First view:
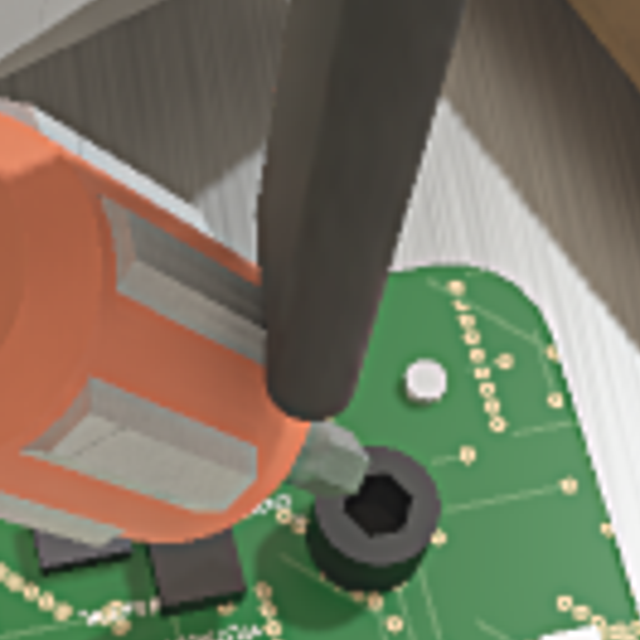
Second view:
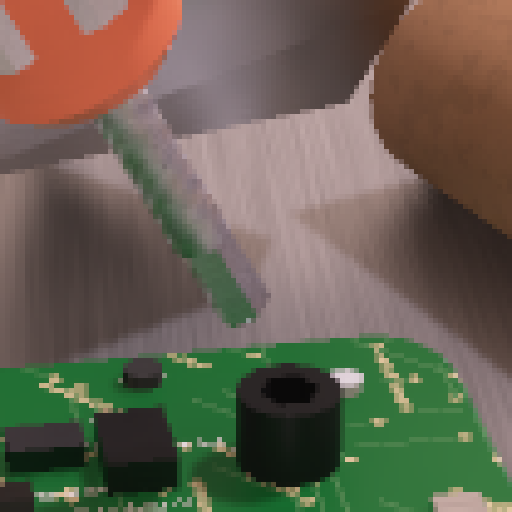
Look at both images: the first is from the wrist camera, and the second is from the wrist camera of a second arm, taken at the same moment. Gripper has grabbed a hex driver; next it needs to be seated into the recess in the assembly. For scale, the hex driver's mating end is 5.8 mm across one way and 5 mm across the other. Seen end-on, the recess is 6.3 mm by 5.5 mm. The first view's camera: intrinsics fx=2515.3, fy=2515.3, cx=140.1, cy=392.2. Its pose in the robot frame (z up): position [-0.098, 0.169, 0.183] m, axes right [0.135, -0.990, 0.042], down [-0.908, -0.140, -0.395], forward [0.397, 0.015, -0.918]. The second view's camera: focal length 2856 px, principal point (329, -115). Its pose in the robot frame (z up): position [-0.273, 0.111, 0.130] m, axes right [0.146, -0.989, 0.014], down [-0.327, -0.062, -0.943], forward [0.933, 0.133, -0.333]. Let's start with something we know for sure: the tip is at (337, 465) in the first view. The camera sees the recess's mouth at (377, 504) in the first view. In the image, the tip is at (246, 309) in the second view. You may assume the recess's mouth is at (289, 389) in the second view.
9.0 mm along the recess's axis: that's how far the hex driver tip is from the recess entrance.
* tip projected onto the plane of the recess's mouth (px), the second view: (245, 389)
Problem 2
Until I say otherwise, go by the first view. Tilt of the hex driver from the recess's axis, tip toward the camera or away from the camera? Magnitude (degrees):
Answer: away, 21°
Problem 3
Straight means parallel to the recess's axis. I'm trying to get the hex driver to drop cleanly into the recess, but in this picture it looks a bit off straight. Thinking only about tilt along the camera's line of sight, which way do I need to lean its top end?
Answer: Away from the camera
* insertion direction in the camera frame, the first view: [-0.04, 0.40, 0.92]
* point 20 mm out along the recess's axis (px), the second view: (291, 210)
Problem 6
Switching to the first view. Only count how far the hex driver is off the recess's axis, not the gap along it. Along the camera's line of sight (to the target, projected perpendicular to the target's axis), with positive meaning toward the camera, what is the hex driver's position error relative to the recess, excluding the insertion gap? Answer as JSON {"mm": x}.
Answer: {"mm": 1.6}
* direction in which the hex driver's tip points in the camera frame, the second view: [0.42, 0.77, 0.48]
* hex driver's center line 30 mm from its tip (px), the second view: (109, 88)
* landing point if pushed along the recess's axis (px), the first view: (325, 505)
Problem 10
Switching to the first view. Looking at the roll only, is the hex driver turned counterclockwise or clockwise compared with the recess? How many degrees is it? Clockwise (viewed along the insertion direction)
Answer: clockwise, 11°
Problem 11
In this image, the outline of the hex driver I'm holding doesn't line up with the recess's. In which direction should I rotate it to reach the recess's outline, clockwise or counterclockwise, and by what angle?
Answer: Counterclockwise, 11°.
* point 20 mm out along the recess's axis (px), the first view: (411, 412)
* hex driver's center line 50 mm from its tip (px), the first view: (80, 351)
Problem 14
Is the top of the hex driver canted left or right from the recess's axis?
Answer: left
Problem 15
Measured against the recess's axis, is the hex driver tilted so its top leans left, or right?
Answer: left
